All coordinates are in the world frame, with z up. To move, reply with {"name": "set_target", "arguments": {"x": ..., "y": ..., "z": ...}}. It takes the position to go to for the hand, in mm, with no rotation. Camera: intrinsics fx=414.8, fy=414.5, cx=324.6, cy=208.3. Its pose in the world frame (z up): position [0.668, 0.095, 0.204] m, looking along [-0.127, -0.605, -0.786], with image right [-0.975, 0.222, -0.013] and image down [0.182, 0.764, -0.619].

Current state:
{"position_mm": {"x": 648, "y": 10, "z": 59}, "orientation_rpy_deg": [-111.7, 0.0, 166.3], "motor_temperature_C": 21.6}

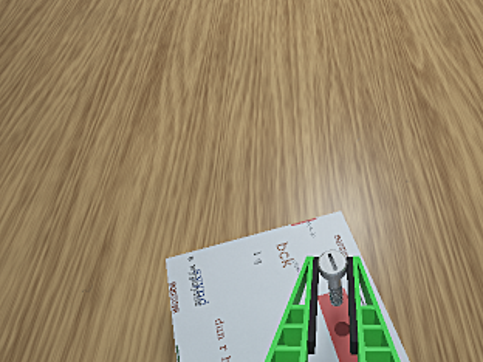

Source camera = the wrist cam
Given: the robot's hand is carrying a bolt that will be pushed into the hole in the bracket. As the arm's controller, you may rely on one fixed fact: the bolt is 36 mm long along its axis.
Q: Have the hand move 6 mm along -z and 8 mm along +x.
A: {"name": "set_target", "arguments": {"x": 656, "y": 10, "z": 53}}
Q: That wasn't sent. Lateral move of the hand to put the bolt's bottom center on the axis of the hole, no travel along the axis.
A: {"name": "set_target", "arguments": {"x": 648, "y": 21, "z": 59}}
